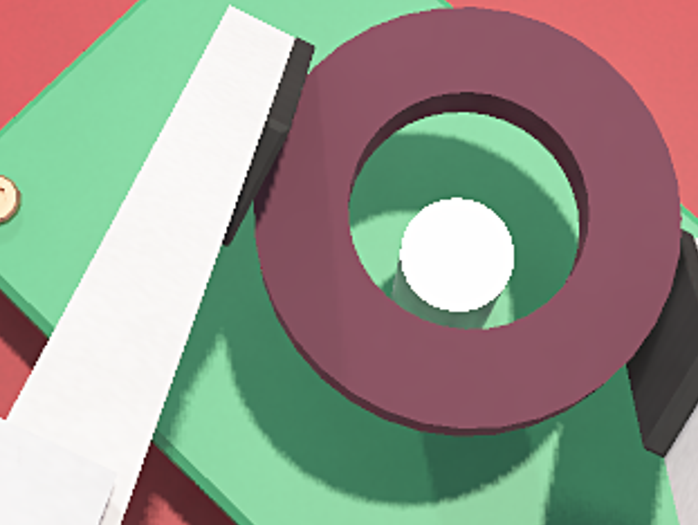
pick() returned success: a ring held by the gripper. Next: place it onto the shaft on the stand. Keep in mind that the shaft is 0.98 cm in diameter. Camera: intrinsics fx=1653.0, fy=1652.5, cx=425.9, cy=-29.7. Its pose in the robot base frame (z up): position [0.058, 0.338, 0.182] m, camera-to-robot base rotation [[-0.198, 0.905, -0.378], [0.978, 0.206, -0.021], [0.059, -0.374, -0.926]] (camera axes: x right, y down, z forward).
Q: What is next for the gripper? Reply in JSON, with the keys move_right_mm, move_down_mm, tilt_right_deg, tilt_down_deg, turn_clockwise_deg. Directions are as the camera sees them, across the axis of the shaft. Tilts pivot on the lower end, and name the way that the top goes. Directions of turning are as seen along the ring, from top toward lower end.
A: {"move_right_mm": -0.2, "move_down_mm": 1.6, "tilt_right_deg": 0, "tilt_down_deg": 0, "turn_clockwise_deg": 0}
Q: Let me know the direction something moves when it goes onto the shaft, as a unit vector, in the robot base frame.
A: [0.00, 0.00, -1.00]
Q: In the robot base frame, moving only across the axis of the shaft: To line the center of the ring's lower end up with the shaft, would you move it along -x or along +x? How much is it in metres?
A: 0.0016 m +x
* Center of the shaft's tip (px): (457, 254)
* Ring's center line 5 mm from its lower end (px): (468, 209)
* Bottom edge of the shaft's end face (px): (457, 310)
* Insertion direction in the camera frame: [-0.06, 0.37, 0.93]
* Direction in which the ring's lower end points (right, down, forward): [-0.06, 0.37, 0.93]
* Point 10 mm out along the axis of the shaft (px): (466, 227)
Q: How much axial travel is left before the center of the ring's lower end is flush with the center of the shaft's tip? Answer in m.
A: Hard to tell from nearly end-on: probably 0.0000 to 0.0130 m. A side view would help.
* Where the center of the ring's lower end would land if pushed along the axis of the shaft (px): (459, 235)
